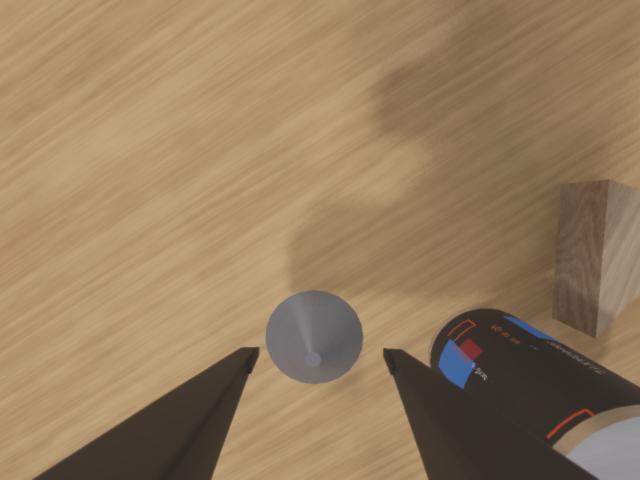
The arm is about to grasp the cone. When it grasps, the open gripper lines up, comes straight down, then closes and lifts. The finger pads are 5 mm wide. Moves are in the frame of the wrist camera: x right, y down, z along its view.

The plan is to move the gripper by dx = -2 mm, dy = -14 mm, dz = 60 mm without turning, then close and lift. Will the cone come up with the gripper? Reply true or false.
false

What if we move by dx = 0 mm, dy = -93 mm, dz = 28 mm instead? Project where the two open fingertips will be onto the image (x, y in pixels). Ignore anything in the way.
[269, 172] and [372, 172]

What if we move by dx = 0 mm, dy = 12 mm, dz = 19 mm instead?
[266, 360] and [375, 361]

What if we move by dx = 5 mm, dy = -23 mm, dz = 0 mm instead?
[269, 303] and [392, 304]

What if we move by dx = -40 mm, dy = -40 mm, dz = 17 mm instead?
[193, 265] and [302, 266]
